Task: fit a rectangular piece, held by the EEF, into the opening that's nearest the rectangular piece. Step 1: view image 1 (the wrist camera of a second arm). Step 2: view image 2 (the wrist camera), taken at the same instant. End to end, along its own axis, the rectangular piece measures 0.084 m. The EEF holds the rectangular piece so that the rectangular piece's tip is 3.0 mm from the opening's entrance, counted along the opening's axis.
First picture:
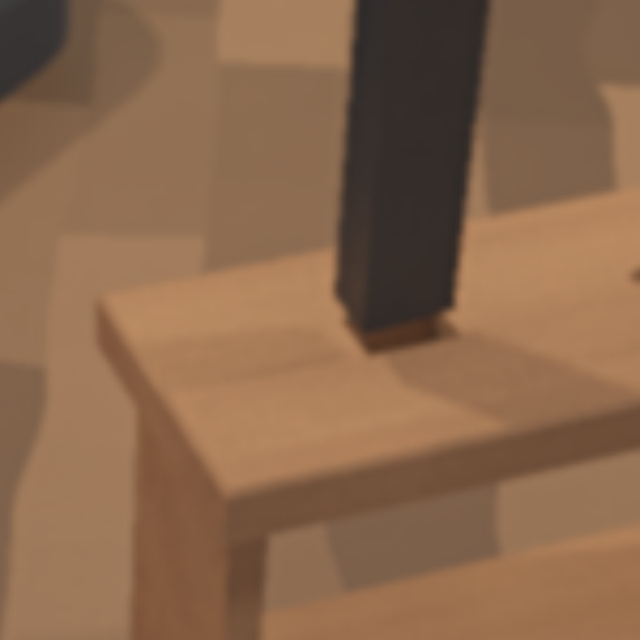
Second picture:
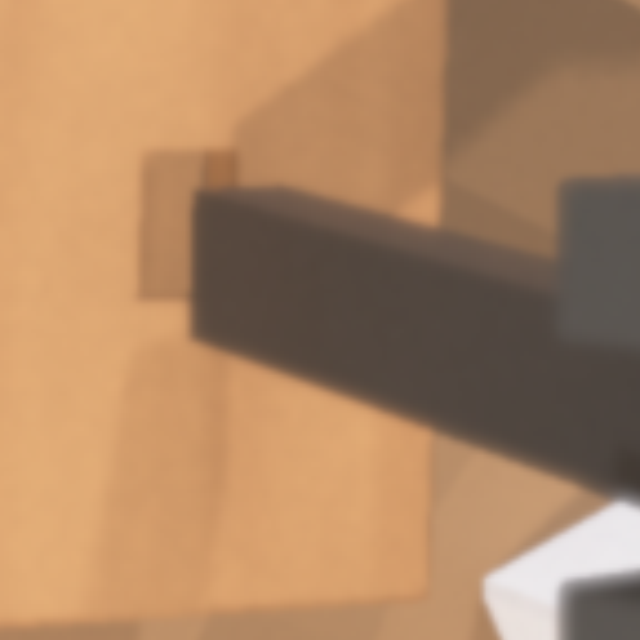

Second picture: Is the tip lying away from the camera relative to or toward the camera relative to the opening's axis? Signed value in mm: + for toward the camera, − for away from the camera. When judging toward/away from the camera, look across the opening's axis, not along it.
-2
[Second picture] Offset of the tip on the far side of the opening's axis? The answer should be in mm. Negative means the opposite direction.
2
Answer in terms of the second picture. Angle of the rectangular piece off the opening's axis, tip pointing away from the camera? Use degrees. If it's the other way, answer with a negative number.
-5.3
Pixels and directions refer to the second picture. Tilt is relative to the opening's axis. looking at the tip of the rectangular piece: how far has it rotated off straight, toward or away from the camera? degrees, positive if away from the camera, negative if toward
-5.3°
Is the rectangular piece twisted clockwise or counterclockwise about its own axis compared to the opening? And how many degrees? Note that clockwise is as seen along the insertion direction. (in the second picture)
counterclockwise, 1.5°
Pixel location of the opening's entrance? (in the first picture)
[401, 327]
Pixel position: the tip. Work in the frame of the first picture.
[393, 306]
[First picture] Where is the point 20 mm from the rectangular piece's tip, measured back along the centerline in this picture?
[415, 69]
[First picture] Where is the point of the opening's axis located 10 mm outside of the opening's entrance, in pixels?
[413, 208]
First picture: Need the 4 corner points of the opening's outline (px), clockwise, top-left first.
[339, 319], [432, 299], [463, 336], [368, 357]
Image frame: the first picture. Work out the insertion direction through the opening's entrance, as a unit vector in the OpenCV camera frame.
[0.01, 0.77, 0.63]
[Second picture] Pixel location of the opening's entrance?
[187, 225]
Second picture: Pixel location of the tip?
[233, 260]
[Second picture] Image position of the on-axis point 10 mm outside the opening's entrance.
[261, 241]
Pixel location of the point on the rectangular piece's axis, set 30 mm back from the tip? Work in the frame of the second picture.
[543, 360]
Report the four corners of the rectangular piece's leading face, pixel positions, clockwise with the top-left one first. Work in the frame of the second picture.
[189, 188], [280, 184], [276, 332], [185, 338]
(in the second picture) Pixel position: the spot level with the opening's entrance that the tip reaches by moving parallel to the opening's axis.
[212, 255]
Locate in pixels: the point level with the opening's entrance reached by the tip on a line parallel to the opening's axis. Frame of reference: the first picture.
[389, 341]
